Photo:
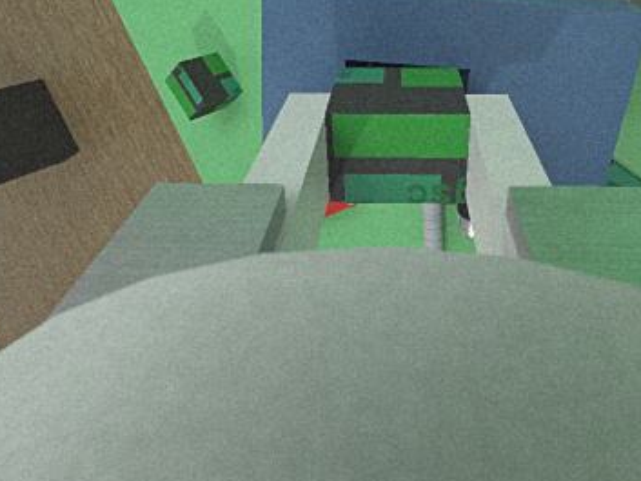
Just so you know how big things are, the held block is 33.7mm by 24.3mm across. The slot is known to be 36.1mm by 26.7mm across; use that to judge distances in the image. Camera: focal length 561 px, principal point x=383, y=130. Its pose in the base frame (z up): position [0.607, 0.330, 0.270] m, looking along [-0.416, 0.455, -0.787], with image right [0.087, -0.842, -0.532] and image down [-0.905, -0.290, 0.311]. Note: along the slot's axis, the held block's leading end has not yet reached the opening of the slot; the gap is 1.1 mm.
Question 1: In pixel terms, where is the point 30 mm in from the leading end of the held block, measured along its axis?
x=397, y=153
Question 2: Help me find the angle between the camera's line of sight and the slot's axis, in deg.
23 degrees
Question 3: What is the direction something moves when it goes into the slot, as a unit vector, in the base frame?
[0.00, 0.55, -0.84]
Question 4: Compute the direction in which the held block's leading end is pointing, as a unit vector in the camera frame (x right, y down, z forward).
[0.03, -0.41, 0.91]
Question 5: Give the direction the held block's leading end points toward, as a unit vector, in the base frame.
[-0.01, 0.51, -0.86]
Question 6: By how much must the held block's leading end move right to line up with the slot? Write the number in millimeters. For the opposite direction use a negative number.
2
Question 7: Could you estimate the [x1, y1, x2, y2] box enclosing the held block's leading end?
[339, 67, 457, 145]
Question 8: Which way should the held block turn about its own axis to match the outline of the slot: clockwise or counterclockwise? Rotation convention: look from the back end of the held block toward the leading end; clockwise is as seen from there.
Clockwise
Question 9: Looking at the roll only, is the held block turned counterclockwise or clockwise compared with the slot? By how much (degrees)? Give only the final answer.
Counterclockwise, 5 degrees
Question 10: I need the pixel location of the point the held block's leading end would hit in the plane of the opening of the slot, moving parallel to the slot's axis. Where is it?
x=398, y=106
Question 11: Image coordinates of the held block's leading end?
x=398, y=107
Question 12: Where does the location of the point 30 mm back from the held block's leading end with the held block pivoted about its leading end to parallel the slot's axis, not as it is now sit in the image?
x=403, y=154
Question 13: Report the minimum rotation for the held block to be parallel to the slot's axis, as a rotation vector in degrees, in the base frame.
[3, 0, 0]
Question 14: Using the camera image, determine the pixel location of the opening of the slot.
x=403, y=107
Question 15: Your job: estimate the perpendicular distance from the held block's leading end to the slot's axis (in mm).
2 mm
